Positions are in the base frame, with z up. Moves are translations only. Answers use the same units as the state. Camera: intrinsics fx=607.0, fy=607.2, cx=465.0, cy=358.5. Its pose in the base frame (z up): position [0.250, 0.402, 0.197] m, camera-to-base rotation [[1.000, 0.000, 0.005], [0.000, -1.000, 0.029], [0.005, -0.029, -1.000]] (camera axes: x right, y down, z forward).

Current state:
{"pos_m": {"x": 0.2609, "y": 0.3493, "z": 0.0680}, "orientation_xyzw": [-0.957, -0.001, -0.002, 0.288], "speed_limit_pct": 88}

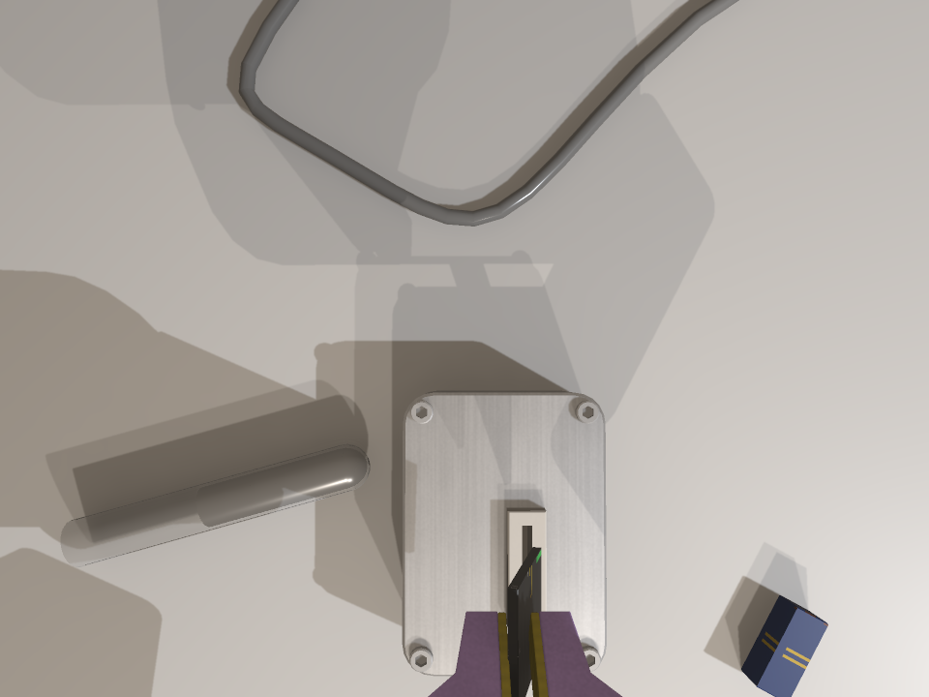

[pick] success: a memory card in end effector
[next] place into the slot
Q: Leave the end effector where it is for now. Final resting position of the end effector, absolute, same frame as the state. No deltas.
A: {"x": 0.2609, "y": 0.3493, "z": 0.0680}
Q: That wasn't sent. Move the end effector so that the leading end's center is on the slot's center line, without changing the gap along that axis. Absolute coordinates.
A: {"x": 0.2607, "y": 0.3491, "z": 0.0680}
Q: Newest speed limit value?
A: 88%
